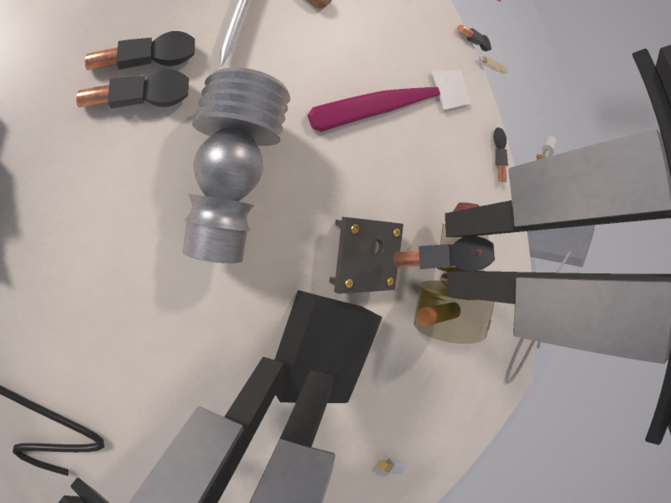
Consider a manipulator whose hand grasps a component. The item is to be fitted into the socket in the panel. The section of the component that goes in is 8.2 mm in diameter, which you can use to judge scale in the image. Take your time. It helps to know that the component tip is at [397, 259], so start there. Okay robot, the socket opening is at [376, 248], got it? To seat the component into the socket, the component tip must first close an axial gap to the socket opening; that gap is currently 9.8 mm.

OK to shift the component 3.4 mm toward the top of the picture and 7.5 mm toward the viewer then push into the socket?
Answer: Not yet. Swing the component's rear end 16° toward the bottom of the picture and 13° toward the viewer, pivoting on its tip. Then make that move, and push it straight in.
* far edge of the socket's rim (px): [382, 249]
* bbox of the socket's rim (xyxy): [369, 239, 383, 256]
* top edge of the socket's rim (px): [378, 239]
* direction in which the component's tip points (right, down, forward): [-0.72, 0.08, 0.69]
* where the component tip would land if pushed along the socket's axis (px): [385, 256]
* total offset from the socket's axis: 8.2 mm
